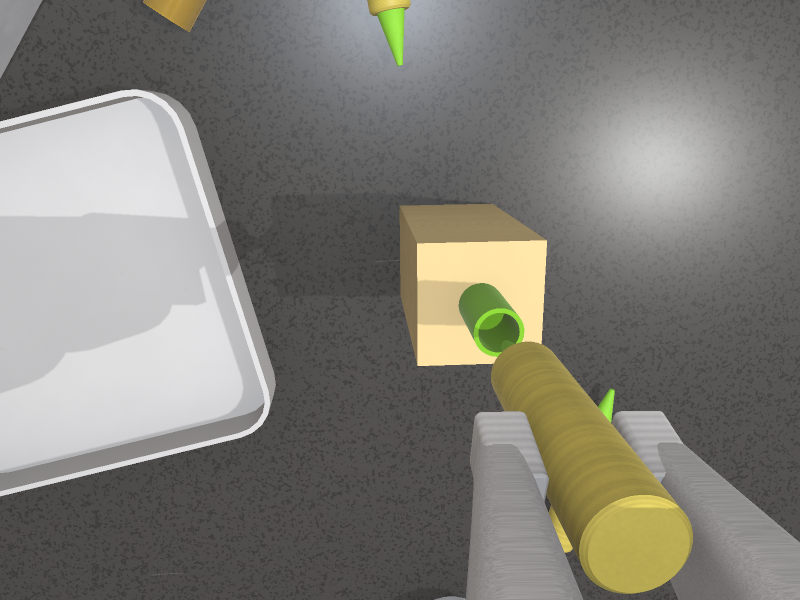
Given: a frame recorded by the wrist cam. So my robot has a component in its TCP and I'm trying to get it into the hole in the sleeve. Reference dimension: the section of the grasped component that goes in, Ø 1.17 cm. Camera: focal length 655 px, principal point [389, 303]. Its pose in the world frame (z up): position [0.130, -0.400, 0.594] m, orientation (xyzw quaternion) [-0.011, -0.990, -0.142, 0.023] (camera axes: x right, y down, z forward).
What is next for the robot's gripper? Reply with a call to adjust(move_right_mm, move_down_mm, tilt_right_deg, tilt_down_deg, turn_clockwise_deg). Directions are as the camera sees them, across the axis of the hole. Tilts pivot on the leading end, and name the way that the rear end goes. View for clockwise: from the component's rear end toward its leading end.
adjust(0.0, -0.2, 0, 0, 0)

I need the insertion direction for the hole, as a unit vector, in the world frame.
[0.00, 0.00, -1.00]

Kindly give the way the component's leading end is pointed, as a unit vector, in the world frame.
[0.00, 0.00, -1.00]
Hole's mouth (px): [499, 332]
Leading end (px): [505, 344]
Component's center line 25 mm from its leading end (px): [528, 379]
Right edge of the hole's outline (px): [519, 332]
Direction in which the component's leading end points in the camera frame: [-0.05, -0.28, 0.96]
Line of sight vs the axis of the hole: 22 degrees
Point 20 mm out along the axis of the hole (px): [515, 357]
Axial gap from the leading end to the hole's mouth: 9.2 mm
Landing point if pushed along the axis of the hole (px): [498, 333]
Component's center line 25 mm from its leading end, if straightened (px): [528, 379]
